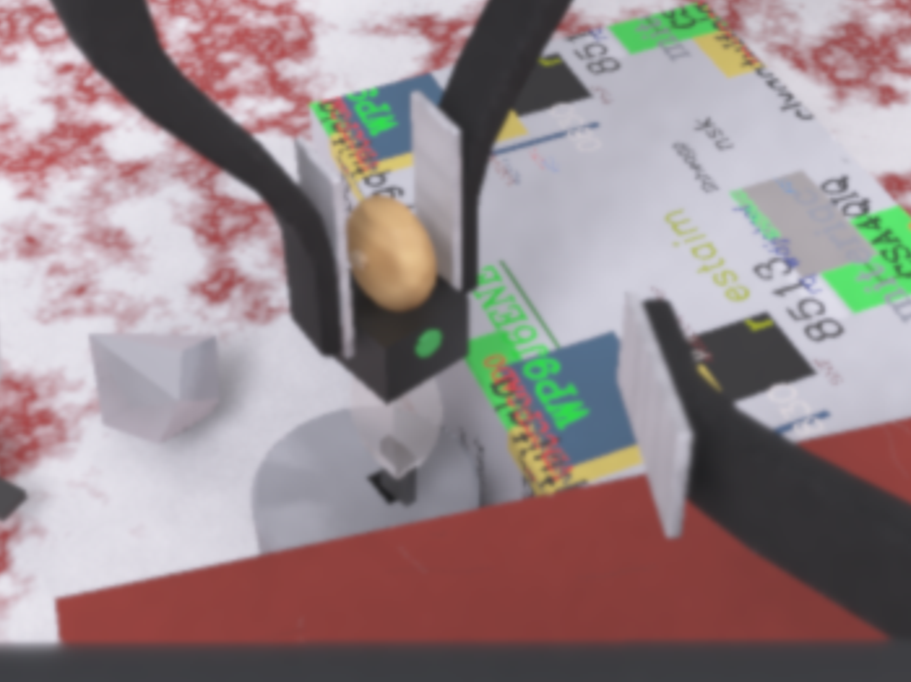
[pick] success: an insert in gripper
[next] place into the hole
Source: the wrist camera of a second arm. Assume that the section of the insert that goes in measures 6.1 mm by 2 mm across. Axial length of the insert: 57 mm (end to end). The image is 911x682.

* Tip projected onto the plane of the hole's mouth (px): [399, 494]

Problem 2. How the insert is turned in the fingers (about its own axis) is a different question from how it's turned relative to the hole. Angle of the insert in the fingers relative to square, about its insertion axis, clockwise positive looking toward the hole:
-8°

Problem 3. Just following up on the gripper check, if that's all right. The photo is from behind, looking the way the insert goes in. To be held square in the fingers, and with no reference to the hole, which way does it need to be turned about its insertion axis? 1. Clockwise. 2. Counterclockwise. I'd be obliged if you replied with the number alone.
1

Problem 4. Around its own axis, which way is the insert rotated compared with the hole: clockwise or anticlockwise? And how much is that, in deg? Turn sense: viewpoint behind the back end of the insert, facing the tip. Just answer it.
8 deg anticlockwise

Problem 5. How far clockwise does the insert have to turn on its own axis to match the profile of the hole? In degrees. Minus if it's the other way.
+8
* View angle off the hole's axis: 41 deg
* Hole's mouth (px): [384, 487]

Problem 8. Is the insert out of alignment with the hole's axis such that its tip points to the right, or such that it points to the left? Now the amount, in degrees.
1 deg left

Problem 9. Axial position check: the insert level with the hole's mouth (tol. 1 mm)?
Yes
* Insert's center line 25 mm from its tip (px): [394, 381]
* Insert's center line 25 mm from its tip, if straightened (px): [390, 380]
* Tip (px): [399, 493]
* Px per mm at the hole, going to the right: 6.5

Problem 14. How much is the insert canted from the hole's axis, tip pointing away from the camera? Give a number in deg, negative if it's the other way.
+1
